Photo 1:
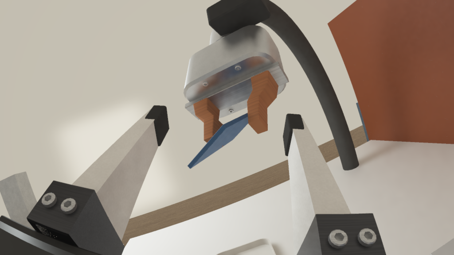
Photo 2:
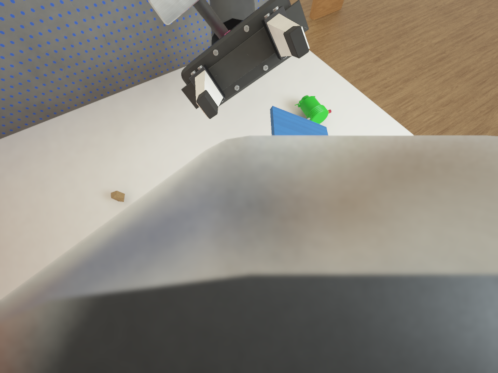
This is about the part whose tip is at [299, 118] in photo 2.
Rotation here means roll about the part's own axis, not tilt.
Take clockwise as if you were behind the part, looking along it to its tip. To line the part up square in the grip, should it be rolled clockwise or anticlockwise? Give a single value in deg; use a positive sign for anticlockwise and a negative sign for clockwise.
25
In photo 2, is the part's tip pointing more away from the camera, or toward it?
away
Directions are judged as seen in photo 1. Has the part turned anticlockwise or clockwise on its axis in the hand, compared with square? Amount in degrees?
anticlockwise, 25 degrees
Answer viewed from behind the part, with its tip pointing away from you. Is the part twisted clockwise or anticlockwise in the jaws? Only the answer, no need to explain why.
clockwise
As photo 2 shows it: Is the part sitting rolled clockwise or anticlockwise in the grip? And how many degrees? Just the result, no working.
clockwise, 25 degrees
